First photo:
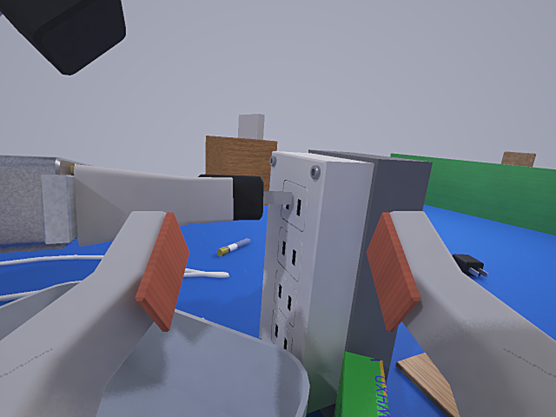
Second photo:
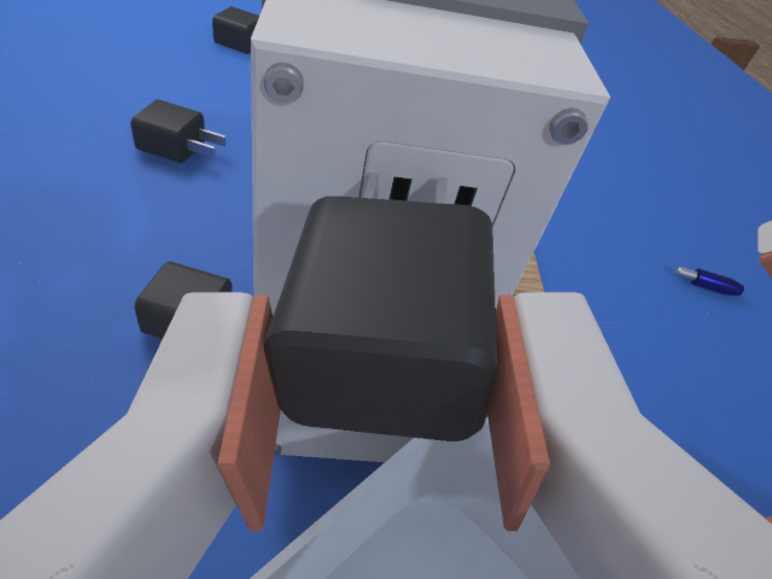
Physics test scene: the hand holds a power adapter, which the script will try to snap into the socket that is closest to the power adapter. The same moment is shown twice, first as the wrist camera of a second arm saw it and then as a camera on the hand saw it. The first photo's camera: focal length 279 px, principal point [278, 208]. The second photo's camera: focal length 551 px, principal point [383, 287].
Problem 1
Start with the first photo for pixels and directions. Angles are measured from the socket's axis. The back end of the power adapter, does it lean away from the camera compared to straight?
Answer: Yes

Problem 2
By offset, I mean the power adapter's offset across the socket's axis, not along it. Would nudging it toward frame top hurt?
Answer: Yes

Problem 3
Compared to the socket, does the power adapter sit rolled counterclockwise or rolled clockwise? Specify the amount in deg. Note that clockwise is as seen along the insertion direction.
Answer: counterclockwise, 9.3°

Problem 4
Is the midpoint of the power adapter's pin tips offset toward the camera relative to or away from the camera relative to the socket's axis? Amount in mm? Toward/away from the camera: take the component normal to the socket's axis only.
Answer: away, 4.4 mm

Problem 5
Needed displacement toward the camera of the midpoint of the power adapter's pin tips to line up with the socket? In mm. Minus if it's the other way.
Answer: 4.4
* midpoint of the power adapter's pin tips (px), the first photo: [287, 197]
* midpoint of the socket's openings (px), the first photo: [293, 204]
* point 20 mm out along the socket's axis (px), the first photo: [257, 205]
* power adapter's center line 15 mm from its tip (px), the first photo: [260, 197]
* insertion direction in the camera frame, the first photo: [0.91, -0.03, 0.41]
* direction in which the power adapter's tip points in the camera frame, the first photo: [0.95, 0.00, 0.30]
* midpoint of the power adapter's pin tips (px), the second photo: [408, 188]
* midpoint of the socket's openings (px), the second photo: [431, 199]
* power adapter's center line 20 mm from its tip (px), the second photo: [397, 260]
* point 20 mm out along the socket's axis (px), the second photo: [438, 273]
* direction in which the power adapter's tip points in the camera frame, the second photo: [0.12, -0.71, 0.69]
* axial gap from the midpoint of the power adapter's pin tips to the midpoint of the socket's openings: 1.0 mm
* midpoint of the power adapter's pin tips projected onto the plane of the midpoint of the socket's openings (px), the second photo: [407, 185]
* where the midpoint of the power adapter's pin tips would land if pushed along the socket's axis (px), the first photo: [289, 197]

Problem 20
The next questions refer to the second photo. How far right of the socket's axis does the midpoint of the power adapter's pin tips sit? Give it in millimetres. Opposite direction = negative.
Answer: -4.3

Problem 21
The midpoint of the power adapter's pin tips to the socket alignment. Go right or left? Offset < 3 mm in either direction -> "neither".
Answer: right
